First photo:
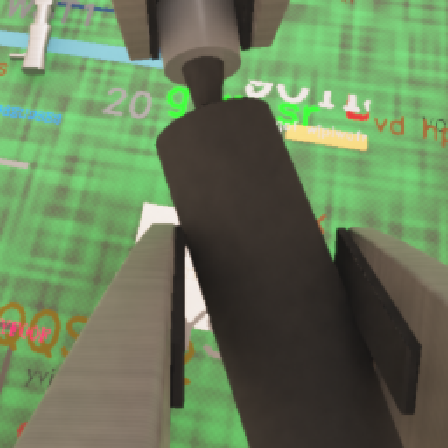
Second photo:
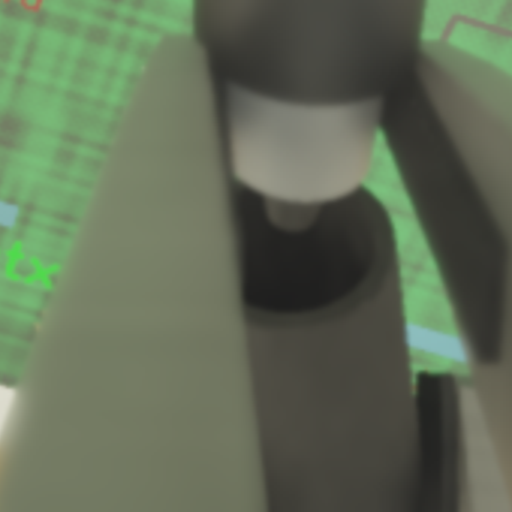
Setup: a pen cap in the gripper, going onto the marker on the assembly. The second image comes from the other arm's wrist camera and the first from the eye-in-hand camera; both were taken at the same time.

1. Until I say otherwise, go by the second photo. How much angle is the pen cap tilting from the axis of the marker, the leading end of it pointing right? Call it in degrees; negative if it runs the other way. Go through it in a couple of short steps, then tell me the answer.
Leading end at [290, 239]
30 mm back along its center line: [324, 440]
If it were straight, that would be at [275, 445]
The difference has a component of 49.6 px right
At about 9.37 px/mm, that's 49.6 / 9.37 = 5.3 mm
Its tail end leans asin(5.3 / 30) = 10° that way, so its leading end points left
So: -10

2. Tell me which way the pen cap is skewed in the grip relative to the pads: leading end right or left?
Left

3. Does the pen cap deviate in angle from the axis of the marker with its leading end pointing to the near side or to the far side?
Near side

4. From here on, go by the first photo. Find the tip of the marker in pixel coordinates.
[209, 108]

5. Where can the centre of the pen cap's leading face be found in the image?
[212, 127]

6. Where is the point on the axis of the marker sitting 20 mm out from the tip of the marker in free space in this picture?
[227, 223]

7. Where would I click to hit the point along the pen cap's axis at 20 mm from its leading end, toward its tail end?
[253, 240]

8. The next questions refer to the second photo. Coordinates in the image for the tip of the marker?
[291, 212]

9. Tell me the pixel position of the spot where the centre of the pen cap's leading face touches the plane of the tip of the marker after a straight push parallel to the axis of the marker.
[292, 212]

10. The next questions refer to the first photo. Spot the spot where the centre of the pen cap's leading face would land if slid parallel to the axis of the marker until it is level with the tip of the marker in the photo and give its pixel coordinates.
[209, 108]
